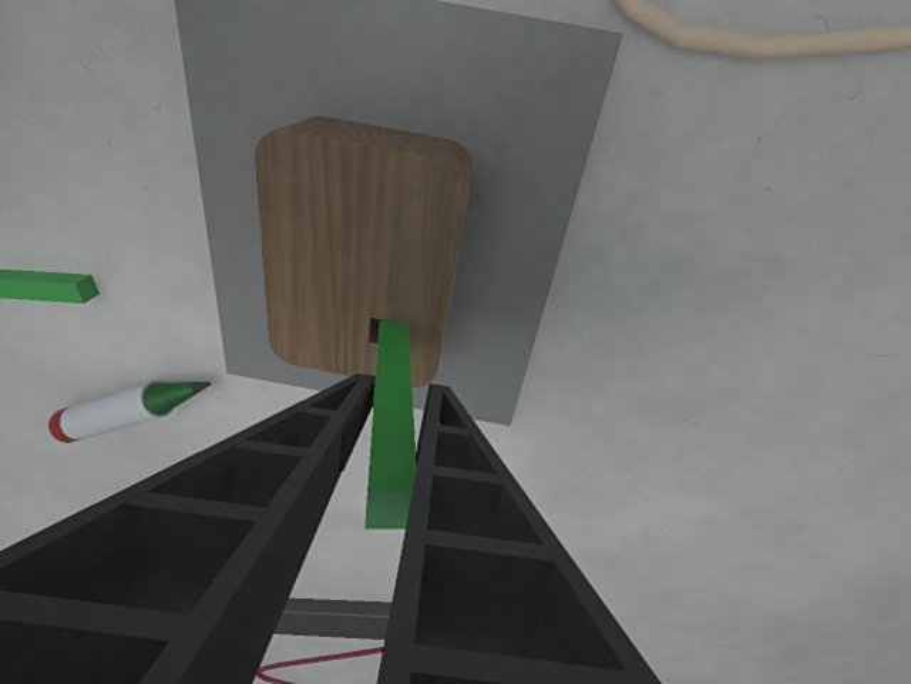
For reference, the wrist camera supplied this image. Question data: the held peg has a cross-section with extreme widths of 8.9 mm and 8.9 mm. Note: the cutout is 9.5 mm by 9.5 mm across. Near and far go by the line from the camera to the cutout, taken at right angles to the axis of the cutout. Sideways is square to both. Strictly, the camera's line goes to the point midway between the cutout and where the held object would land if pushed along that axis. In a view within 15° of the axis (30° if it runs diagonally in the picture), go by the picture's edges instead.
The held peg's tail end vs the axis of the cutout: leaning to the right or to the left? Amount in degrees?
right, 9°
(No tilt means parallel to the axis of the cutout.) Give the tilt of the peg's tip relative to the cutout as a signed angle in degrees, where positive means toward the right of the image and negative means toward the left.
-9°
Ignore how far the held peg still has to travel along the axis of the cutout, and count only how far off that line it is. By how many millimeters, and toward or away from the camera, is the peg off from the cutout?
2.7 mm toward the camera.
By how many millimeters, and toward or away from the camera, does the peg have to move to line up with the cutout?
2.7 mm away from the camera.
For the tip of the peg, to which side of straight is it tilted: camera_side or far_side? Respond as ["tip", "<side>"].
["tip", "far_side"]
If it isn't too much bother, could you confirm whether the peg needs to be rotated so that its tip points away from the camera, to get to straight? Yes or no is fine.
No
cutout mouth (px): [383, 332]
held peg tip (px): [392, 334]
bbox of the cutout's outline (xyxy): [368, 317, 399, 347]
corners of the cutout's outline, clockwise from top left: [370, 317], [399, 322], [397, 347], [368, 342]
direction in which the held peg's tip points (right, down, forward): [-0.11, -0.45, 0.89]
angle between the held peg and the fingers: 13°
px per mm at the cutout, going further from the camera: 2.6
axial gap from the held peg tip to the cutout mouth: 2.7 mm
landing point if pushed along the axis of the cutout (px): [394, 329]
